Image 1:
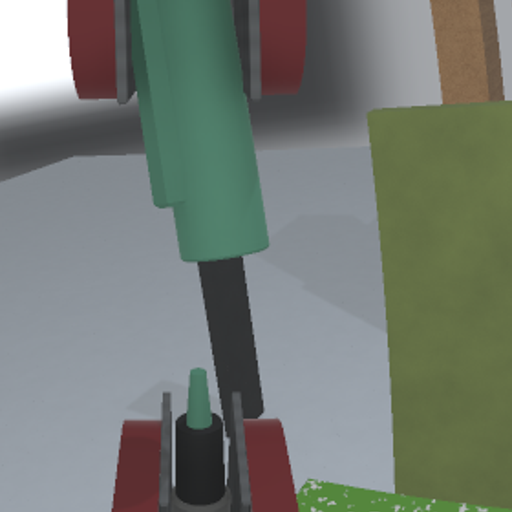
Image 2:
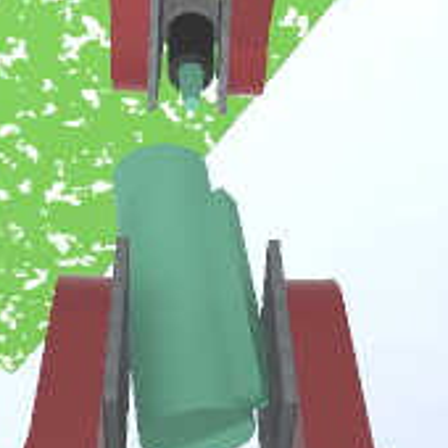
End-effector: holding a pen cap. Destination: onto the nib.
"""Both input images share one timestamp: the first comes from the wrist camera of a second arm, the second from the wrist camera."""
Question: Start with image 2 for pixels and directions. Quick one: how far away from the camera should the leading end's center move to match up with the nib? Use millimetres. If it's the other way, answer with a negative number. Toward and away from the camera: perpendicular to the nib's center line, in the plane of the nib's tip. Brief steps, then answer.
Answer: Image 2: leading end at (159, 173), nib at (191, 104)
Image 1: leading end at (225, 254), nib at (198, 371)
Let g be the gap along the axis, d the offset away from image 2's camera, and s the offset to the right in image 2
s ≈ -3.4 mm
In image 2 it looks 7.6 mm out along the axis: 0.53 g + 0.84 d + 0.02 s = 7.6
In image 1 it looks 13.4 mm out along the axis: 0.89 g + 0.45 d - 0.01 s = 13.4
Solving: g = 15.3 mm, d = -0.5 mm
Answer: 0.5

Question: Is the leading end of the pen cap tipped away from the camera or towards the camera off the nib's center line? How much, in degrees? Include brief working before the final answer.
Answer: Leading end at (159, 173)
30 mm back along its center line: (194, 415)
If it were straight, that would be at (152, 375)
The difference has a component of 46.5 px away from the camera
At about 7.28 px/mm, that's 46.5 / 7.28 = 6.4 mm
Its tail end leans asin(6.4 / 30) = 12° that way, so its leading end points towards the camera
Answer: 12° towards

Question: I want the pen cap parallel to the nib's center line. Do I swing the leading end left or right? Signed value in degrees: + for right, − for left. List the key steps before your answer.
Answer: Leading end at (159, 173)
30 mm back along its center line: (194, 415)
If it were straight, that would be at (152, 375)
The difference has a component of 43.1 px right
At about 11.58 px/mm, that's 43.1 / 11.58 = 3.7 mm
Its tail end leans asin(3.7 / 30) = 7° that way, so its leading end points left
Answer: 7
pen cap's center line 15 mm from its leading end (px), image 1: (205, 125)
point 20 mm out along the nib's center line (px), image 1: (194, 214)
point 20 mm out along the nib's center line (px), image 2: (191, 204)
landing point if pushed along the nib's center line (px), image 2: (163, 100)
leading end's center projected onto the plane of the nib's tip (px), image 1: (226, 372)
